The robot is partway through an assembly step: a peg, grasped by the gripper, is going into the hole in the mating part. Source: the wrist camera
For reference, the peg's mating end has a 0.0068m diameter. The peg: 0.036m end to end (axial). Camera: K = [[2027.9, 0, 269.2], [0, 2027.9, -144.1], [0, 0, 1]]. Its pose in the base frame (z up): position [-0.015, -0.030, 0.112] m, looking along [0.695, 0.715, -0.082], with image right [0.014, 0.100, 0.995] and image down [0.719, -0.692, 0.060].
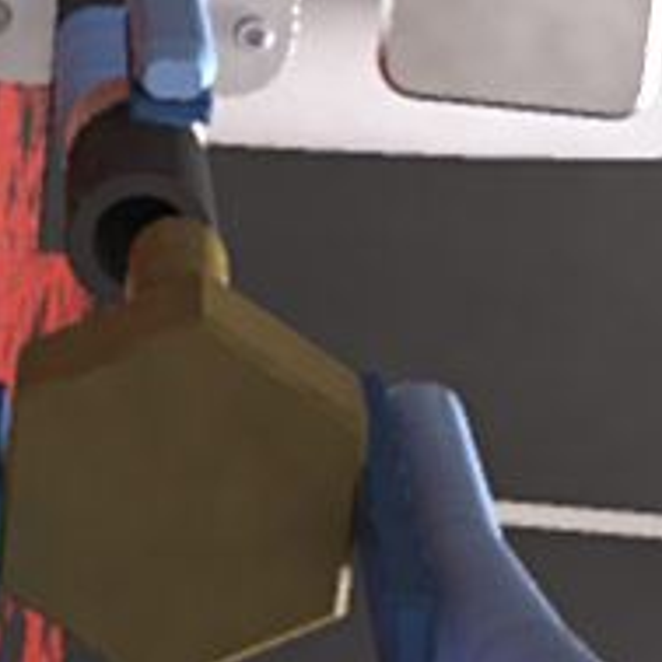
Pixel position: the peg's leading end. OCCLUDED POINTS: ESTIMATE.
(177, 257)
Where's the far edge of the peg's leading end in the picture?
(180, 288)
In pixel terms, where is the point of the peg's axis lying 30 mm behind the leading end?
(179, 457)
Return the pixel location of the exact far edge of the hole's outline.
(145, 288)
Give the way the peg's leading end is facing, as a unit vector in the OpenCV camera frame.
[-0.05, -0.18, 0.98]
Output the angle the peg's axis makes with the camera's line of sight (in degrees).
22°
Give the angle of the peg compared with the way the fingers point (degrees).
0°
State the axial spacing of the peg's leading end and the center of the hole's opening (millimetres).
9.8 mm
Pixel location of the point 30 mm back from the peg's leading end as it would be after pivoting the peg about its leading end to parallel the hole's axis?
(200, 466)
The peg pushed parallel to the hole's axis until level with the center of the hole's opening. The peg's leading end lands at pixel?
(171, 206)
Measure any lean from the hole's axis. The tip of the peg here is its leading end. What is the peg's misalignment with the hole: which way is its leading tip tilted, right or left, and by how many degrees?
Right, 2 degrees
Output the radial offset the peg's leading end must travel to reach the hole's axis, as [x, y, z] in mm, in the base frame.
[2.2, -1.9, -2.2]
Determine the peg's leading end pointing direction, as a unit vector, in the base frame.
[0.55, 0.82, -0.14]
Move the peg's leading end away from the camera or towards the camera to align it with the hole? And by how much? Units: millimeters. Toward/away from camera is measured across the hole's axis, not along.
away, 2.6 mm
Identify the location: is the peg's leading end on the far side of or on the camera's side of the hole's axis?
camera's side
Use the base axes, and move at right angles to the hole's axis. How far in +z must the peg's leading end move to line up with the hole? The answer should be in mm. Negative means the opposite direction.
-2.2
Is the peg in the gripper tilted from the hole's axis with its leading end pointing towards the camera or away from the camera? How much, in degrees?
away, 1°
